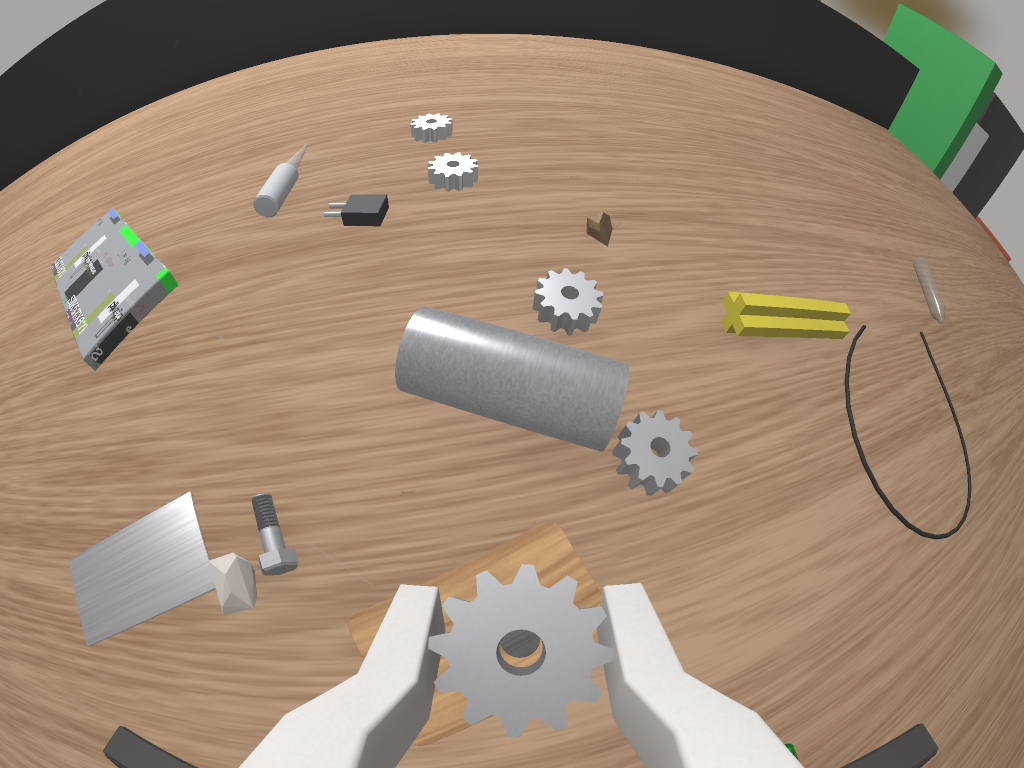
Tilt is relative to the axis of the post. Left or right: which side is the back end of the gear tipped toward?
Left
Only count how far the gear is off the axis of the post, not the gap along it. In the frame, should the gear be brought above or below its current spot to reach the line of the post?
Above
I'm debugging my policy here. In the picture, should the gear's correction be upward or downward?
Upward
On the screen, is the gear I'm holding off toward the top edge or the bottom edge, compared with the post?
bottom
